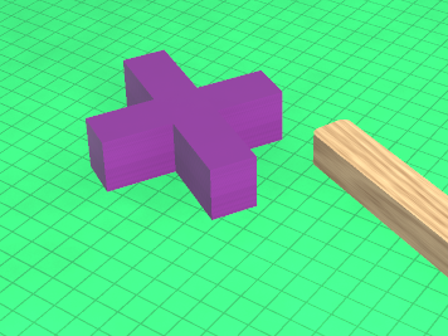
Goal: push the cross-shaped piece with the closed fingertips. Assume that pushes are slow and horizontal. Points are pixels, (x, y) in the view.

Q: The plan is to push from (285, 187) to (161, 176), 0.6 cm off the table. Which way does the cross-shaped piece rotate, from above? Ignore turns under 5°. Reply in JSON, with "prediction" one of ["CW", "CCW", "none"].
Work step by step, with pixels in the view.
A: In the view, it goes mostly left.
The center of mass is at (186, 129). Projected to the push's height, it's at (187, 145).
The push's line passes below the center of mass.
Pushing left, below the center of mass, turns it clockwise.
Answer: {"prediction": "CW"}
